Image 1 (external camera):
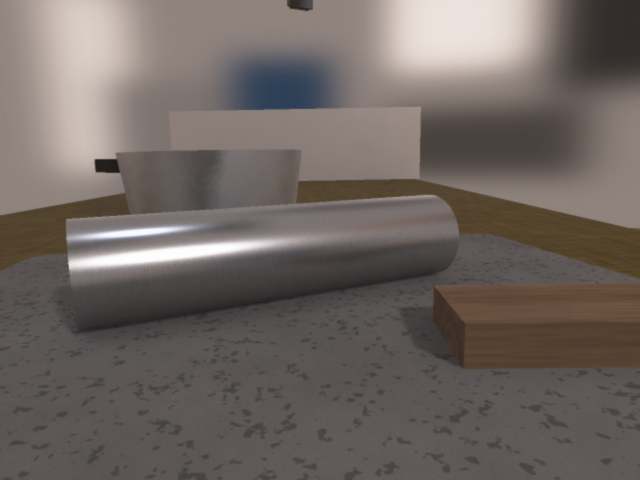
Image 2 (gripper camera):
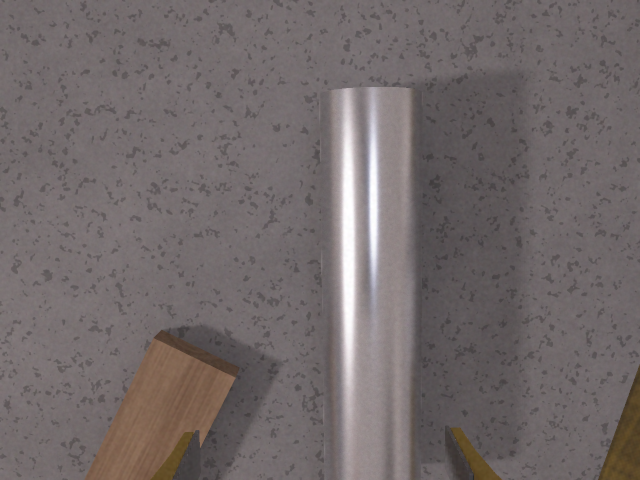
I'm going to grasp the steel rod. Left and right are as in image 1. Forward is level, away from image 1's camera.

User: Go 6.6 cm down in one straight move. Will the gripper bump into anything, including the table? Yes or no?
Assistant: No
